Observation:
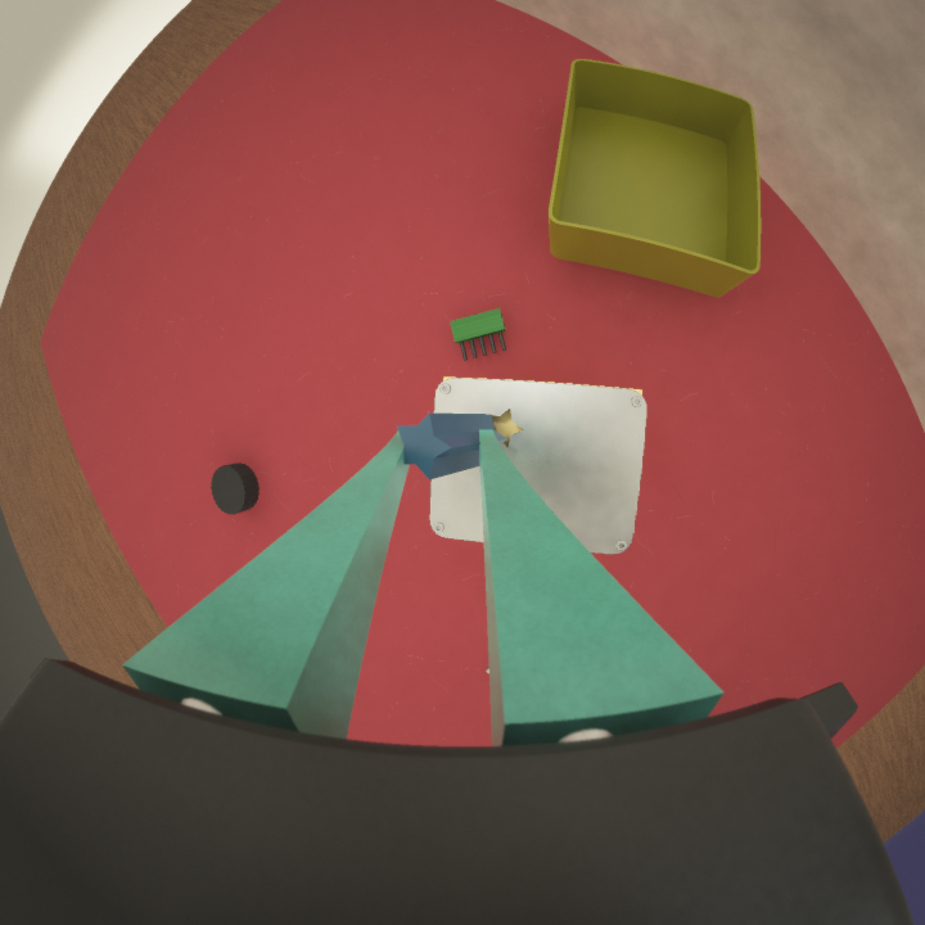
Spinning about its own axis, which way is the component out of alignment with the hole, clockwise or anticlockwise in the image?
It's out anticlockwise.
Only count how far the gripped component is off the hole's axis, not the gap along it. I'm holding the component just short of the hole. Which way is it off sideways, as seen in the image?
Left.
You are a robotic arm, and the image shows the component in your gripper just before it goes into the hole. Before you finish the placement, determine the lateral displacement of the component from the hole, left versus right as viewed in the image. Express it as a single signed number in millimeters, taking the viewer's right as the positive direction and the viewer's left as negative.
-2.7 mm
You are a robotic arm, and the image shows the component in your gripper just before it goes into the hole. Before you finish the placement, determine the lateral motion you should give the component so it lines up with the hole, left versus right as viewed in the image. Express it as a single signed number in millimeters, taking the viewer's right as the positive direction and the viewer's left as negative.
+2.7 mm
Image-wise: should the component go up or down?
Up
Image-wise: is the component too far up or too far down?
Too far down
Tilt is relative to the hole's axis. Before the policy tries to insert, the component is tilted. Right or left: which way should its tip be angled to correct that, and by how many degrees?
Left, 13 degrees
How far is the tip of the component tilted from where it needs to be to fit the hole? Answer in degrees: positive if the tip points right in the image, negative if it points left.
+13°
